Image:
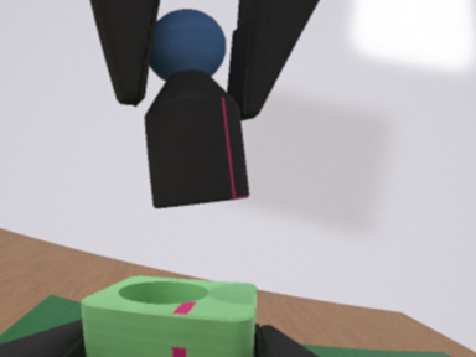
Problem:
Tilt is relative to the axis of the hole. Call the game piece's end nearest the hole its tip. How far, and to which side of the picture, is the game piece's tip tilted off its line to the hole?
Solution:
8° to the right
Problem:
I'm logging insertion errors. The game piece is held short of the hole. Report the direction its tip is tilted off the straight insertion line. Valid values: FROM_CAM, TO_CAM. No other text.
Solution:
FROM_CAM
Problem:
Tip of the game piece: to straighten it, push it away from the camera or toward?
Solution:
Toward
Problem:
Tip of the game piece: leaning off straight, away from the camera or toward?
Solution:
Away
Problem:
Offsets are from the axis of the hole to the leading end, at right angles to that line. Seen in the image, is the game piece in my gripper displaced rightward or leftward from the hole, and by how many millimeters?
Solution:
Rightward, 8.3 mm
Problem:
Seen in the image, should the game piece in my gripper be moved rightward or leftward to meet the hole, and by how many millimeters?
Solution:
Leftward, 8.3 mm
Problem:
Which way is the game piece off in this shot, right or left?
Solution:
It's off to the right.
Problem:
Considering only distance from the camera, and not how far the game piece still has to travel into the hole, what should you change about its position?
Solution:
Move it farther from the camera
